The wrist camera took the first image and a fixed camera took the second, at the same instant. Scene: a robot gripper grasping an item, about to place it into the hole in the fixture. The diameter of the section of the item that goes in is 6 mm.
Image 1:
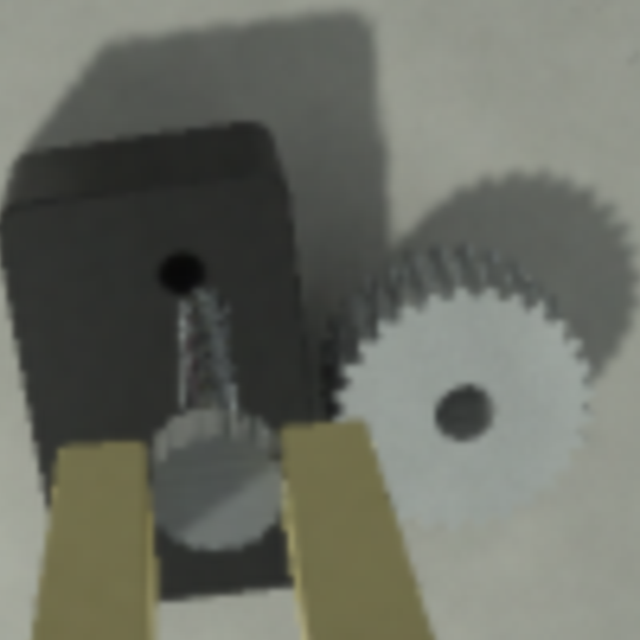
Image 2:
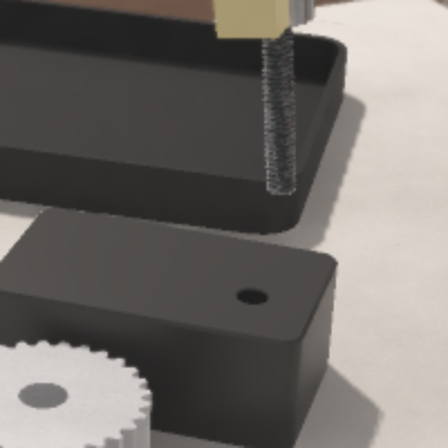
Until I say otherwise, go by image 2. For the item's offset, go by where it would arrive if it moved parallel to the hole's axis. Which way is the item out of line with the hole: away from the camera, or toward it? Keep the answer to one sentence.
It is out of line toward the camera.

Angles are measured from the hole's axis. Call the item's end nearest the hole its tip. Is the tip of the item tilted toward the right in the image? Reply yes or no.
yes

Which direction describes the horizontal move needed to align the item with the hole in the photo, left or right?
Left

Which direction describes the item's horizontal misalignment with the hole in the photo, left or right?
Right

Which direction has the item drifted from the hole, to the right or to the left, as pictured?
It has drifted to the right.
